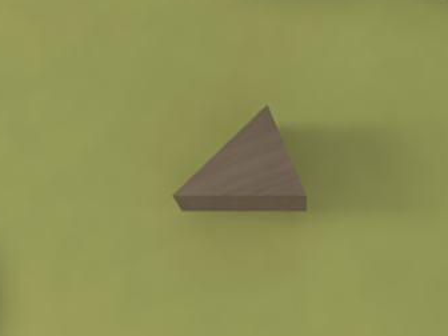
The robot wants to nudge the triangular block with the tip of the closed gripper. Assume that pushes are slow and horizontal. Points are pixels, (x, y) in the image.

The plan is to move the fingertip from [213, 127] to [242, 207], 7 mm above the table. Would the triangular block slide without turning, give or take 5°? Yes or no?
No
